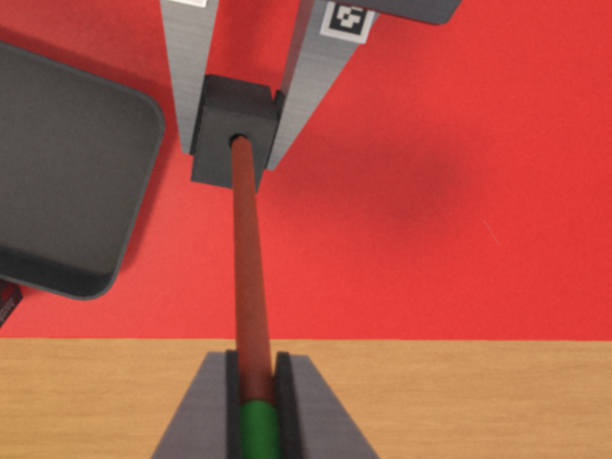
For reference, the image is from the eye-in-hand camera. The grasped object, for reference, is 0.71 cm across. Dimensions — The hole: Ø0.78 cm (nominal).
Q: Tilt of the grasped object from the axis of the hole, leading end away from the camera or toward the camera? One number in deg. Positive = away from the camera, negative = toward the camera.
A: 0
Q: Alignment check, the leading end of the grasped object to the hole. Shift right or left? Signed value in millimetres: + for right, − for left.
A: -1.1
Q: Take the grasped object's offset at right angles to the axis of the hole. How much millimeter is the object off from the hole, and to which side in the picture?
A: 1.1 mm to the right
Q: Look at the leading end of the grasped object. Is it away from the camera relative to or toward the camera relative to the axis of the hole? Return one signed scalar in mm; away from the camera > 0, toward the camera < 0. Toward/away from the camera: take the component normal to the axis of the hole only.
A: -2.7
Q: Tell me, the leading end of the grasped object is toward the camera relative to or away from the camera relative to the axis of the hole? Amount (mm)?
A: Toward, 2.7 mm
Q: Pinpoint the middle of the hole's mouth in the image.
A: (238, 142)
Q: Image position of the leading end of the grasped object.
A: (240, 136)
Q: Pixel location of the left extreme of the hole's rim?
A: (228, 143)
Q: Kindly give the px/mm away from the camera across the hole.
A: 2.4
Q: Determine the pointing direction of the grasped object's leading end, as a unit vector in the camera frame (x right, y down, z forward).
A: [0.01, -0.54, 0.84]
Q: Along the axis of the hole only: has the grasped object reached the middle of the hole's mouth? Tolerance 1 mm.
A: Yes
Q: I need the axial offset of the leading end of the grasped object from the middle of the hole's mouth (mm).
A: 0.2 mm
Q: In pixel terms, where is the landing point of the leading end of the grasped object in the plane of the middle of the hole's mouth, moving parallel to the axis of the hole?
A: (240, 136)
